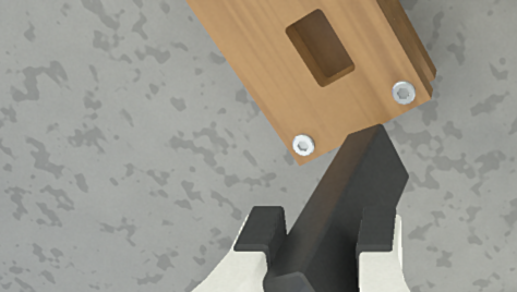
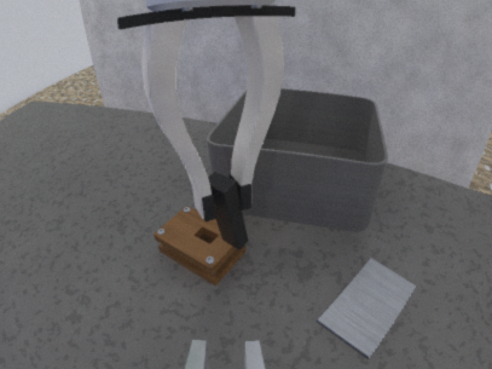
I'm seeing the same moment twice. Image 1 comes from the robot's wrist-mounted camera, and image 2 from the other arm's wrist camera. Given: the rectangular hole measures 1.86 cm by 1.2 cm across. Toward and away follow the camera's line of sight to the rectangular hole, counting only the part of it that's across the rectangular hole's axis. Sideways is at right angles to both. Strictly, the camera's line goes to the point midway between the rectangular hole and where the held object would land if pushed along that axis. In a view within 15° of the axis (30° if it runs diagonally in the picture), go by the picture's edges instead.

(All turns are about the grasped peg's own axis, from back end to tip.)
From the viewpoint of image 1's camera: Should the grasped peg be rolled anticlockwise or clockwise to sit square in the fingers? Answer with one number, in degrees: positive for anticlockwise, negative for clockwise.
-24.6

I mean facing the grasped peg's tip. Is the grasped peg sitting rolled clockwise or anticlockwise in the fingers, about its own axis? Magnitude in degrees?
Clockwise, 24.6 degrees

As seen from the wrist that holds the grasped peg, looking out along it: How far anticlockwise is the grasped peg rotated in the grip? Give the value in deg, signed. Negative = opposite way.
+24.6

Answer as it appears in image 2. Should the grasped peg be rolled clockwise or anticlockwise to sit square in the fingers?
Clockwise
